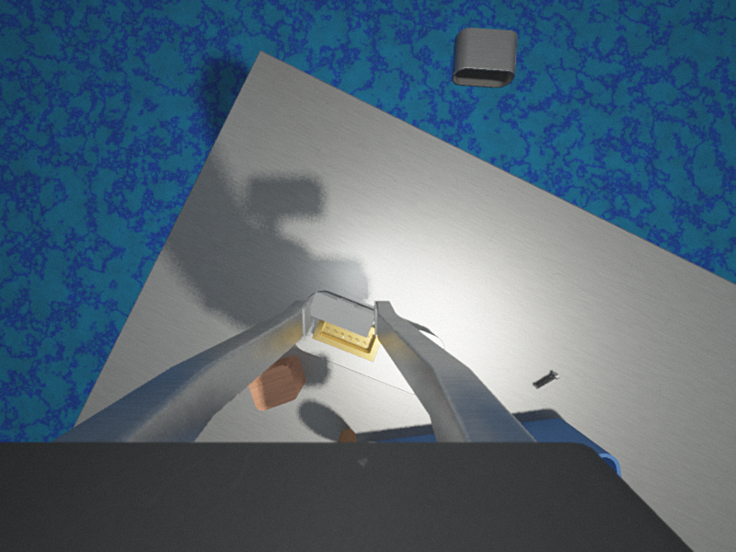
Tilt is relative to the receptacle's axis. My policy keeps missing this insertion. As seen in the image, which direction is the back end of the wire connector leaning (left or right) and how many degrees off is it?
Left, 6 degrees
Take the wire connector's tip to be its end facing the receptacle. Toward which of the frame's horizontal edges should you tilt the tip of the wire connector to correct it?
Toward the top edge
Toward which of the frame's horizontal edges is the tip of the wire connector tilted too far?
Toward the bottom edge
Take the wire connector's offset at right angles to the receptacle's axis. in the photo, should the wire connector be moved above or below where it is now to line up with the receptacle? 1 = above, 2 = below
2
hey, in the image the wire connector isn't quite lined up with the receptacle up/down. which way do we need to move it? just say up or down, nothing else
down
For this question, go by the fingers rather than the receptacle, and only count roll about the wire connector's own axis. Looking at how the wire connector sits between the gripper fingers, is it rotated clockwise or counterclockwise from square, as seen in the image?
Clockwise
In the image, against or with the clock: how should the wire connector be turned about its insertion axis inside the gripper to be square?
against the clock
